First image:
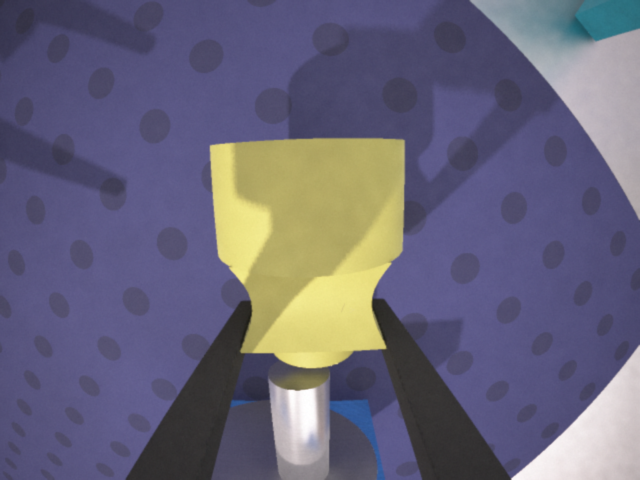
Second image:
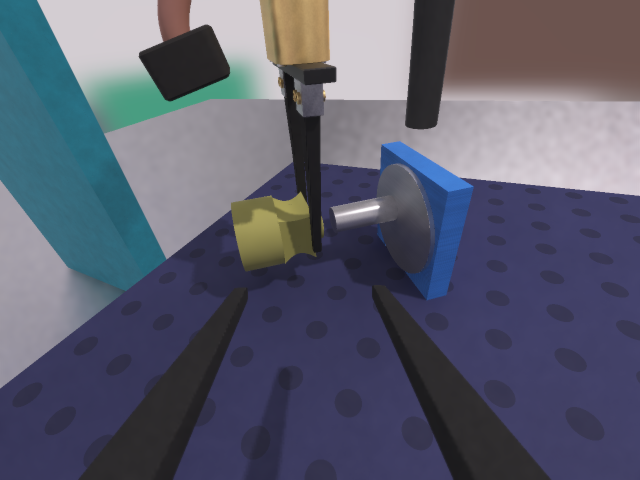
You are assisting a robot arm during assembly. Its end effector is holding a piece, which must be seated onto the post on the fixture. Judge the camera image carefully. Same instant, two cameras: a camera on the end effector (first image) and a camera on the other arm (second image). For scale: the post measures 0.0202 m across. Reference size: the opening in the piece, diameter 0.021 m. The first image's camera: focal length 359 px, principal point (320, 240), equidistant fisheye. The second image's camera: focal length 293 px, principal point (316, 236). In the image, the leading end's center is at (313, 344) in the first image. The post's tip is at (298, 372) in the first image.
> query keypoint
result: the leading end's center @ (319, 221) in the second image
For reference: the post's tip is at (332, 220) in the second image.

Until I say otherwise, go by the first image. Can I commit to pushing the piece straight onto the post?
No. Move the piece 5.0 mm left and 1.7 mm toward the camera. Then slide it straight on.
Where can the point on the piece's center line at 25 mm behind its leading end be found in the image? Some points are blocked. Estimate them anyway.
(311, 271)
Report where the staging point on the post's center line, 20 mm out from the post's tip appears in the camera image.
(296, 318)
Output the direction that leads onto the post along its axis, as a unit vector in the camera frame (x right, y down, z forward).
[0.01, 0.97, 0.24]
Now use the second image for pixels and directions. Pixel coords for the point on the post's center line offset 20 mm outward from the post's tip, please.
(307, 225)
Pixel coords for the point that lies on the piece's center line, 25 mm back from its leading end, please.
(288, 227)
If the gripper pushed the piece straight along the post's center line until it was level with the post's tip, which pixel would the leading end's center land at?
(331, 218)
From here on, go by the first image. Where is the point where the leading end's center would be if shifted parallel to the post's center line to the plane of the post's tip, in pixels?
(314, 369)
